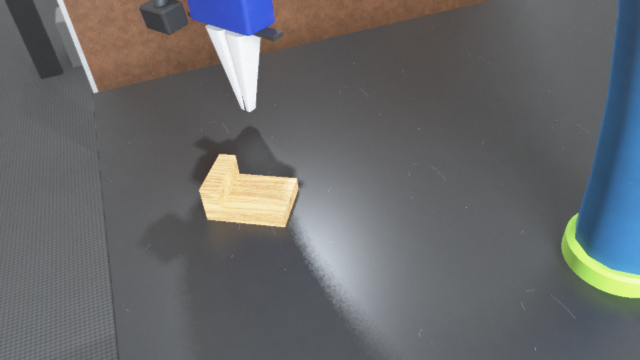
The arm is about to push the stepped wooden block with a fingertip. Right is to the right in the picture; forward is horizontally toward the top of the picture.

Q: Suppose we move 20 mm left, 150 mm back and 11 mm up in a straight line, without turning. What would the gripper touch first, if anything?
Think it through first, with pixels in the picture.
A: Path of the gripper's tip: (248, 109) to (211, 180)
Height above the table: 22 mm to 34 mm
After 108 mm, a finger hits the stepped wooden block at (222, 154).
Answer: The stepped wooden block
